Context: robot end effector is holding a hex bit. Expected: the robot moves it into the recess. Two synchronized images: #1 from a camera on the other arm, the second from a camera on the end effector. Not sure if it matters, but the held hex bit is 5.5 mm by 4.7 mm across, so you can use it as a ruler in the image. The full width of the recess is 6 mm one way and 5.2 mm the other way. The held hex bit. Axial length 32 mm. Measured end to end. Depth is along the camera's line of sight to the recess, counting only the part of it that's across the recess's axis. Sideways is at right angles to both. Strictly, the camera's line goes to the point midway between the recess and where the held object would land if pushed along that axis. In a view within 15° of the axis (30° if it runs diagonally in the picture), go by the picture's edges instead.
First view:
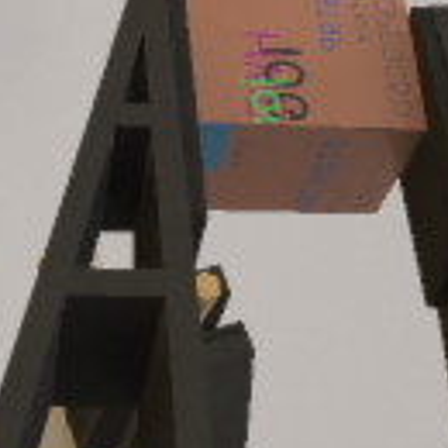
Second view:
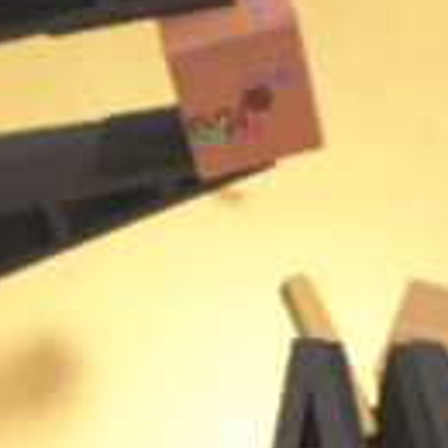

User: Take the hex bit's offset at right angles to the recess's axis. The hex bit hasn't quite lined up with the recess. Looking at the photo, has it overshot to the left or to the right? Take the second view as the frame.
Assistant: It has overshot to the left.
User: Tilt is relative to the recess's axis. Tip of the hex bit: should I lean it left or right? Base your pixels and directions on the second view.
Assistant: Right.
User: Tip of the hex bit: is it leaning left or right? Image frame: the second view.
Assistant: Left.
